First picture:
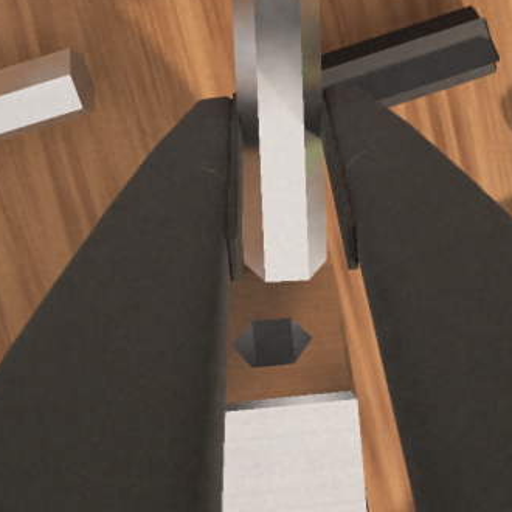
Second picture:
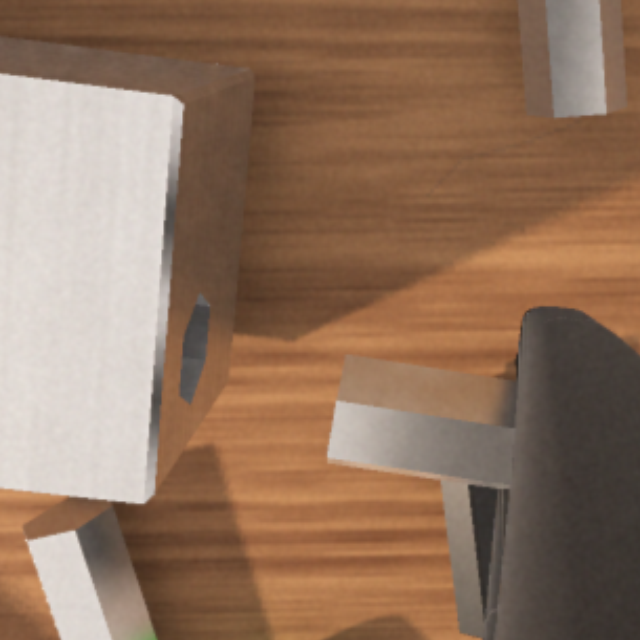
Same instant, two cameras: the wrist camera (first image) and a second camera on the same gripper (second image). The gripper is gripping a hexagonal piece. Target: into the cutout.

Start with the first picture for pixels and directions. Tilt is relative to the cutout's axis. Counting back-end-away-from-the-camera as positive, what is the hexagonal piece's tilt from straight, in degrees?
2 degrees

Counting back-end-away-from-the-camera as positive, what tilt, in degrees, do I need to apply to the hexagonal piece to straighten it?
-2 degrees

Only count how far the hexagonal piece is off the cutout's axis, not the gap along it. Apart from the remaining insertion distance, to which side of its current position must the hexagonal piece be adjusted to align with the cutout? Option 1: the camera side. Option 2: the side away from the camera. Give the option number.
2

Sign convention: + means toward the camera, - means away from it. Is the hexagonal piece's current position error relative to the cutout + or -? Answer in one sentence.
The error is +.

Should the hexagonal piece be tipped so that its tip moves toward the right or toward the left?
Its tip should move toward the right.

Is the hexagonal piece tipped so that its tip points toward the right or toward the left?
Its tip points toward the left.

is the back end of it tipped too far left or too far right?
right

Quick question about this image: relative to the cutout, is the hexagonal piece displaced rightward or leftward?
It's displaced rightward.
